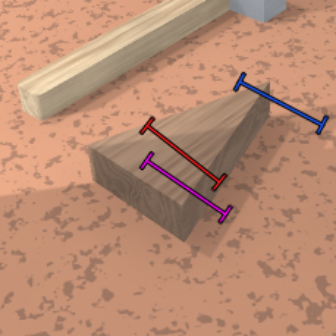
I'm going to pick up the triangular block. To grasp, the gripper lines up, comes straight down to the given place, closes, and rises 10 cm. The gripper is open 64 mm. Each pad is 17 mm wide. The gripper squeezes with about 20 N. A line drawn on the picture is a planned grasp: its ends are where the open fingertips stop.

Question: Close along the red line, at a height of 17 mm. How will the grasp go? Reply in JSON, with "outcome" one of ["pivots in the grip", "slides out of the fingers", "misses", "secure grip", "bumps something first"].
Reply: {"outcome": "secure grip"}
